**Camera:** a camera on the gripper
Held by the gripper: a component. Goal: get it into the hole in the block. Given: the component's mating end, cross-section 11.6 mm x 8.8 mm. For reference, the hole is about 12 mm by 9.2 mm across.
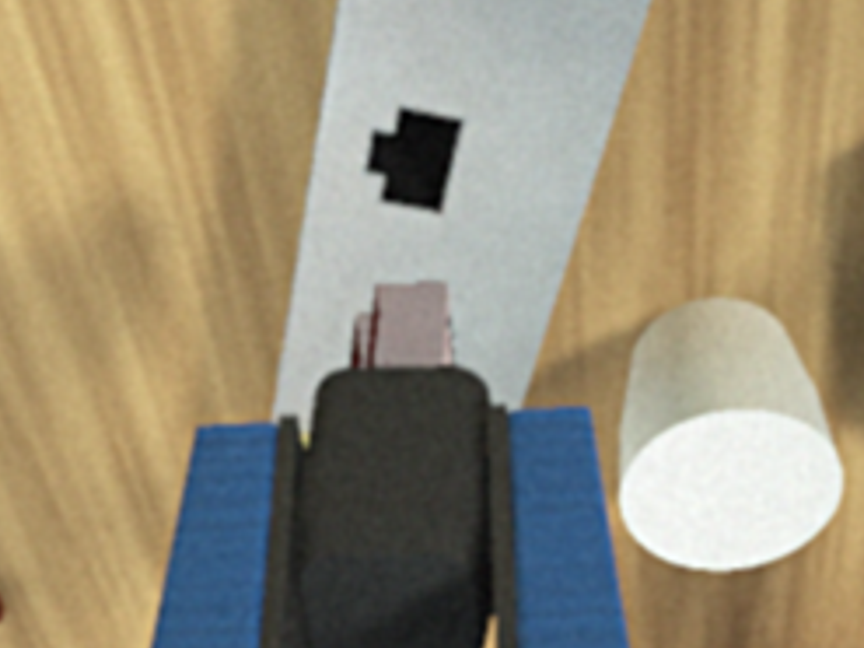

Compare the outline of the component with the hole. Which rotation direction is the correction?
Clockwise

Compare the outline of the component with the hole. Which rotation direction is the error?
Counterclockwise

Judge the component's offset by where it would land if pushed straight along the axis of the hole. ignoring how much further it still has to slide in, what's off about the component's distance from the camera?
it's too close

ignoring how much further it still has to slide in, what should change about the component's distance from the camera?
make it farther
